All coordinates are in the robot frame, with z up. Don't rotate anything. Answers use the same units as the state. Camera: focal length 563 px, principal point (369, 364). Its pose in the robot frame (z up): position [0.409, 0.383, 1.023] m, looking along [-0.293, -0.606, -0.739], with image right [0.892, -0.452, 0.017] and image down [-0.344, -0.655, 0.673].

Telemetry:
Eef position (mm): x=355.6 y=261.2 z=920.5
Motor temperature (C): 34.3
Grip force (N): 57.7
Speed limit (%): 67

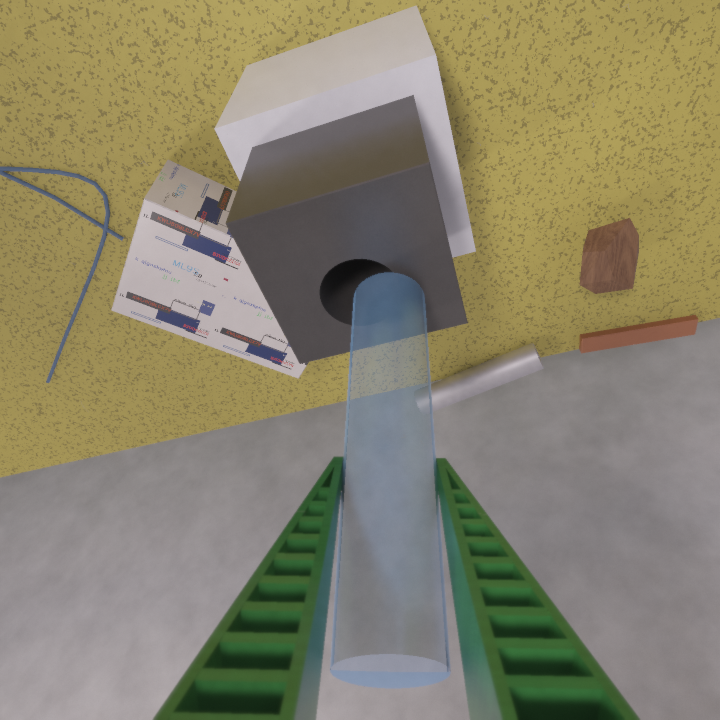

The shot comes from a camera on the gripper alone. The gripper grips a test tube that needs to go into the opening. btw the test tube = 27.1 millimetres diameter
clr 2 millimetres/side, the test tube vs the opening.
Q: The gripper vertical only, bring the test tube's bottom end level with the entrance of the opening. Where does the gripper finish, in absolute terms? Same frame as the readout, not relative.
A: x=355.6 y=261.2 z=919.3
